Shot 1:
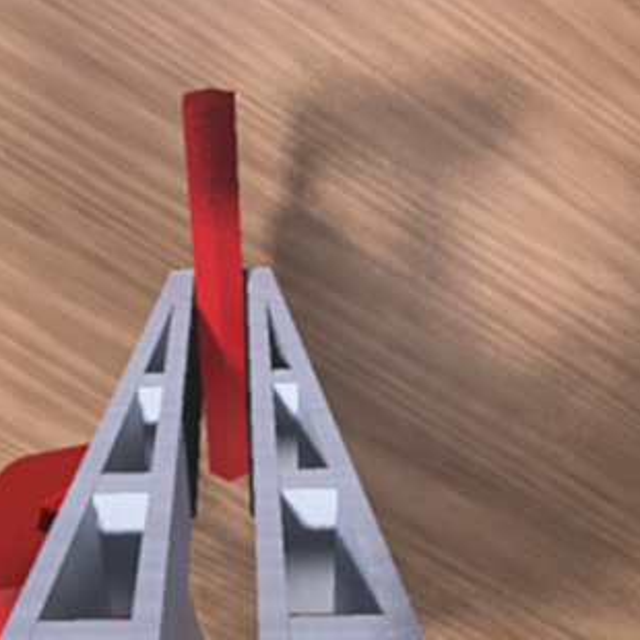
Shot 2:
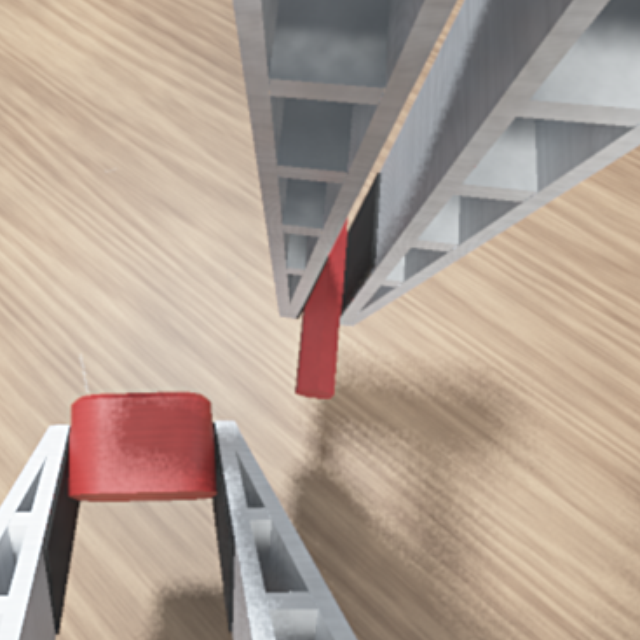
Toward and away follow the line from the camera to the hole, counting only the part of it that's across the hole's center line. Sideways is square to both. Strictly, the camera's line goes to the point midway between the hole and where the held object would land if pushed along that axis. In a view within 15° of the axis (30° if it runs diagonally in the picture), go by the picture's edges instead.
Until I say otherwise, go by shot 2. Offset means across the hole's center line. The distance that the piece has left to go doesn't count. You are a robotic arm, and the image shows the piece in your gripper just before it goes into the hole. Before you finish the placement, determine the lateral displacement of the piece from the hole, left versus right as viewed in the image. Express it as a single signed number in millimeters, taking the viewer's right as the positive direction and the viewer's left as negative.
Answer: +29.2 mm

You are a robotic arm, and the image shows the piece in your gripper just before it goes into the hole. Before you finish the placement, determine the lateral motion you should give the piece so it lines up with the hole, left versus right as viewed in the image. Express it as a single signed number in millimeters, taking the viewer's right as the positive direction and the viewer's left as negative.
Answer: -29.2 mm

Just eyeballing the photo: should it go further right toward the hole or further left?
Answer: It should go further left.

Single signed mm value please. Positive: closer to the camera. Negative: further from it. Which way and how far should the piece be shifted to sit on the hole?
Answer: 5.2

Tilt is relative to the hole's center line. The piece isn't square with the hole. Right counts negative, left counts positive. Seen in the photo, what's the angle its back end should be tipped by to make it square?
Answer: 11.0°

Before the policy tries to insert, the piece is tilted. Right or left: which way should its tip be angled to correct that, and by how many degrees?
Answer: Right, 11.0 degrees
